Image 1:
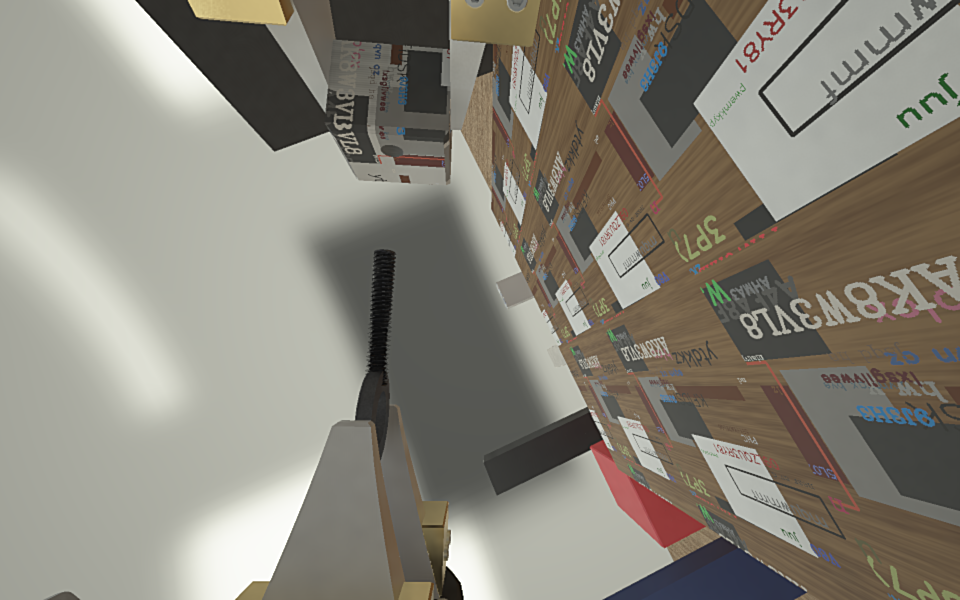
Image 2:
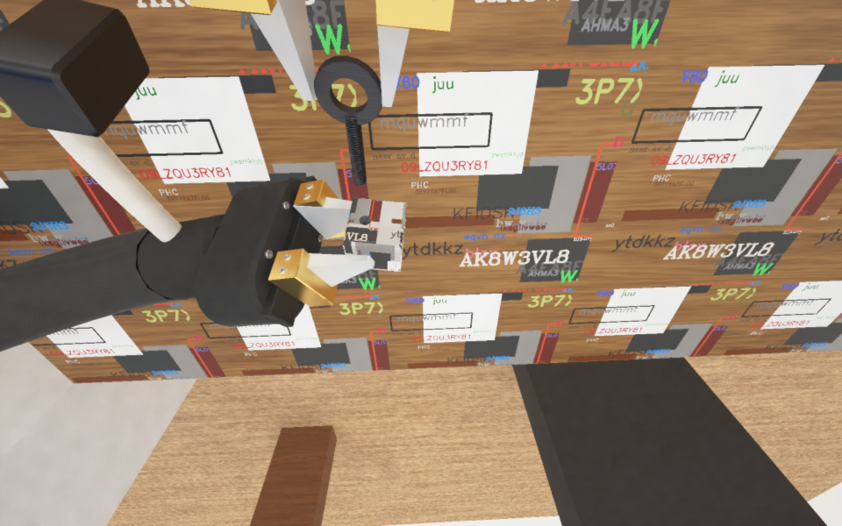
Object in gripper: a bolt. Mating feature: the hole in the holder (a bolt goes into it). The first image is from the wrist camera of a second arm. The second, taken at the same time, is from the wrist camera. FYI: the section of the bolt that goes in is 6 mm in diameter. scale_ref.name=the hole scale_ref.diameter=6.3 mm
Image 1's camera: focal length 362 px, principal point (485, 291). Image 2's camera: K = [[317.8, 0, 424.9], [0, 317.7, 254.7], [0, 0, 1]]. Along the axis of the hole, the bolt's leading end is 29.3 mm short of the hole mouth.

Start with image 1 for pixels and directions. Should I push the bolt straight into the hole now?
Yes. It's lined up and straight, so push it straight in.
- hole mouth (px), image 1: (392, 151)
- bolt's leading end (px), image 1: (385, 252)
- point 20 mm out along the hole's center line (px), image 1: (387, 218)
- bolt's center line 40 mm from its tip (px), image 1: (374, 407)
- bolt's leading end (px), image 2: (360, 181)
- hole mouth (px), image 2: (365, 220)
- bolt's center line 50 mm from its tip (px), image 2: (346, 71)
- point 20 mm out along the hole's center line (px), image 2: (362, 195)
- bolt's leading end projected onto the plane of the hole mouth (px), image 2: (365, 220)
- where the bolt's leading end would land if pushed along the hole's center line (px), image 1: (392, 151)
